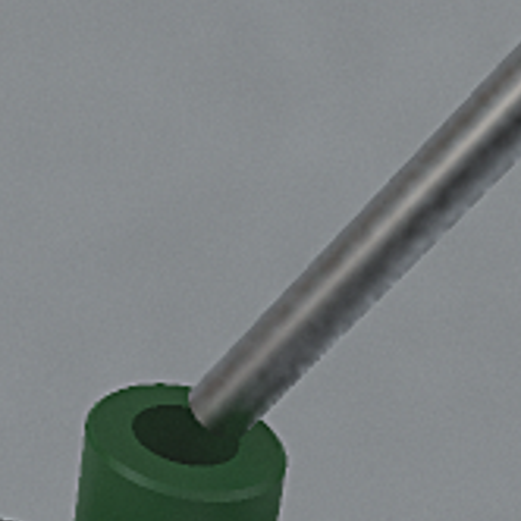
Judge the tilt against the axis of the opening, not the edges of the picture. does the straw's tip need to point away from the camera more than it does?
no
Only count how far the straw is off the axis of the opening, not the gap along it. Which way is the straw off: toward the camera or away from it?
Away from the camera, 1.4 mm.
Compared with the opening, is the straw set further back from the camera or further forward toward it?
Further back
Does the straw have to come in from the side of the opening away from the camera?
Yes
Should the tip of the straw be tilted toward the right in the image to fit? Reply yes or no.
yes
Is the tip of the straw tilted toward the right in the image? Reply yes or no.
no
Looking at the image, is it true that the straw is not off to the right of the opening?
No
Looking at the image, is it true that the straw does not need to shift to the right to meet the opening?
Yes
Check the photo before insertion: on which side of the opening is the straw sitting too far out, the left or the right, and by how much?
The right, 1.7 mm
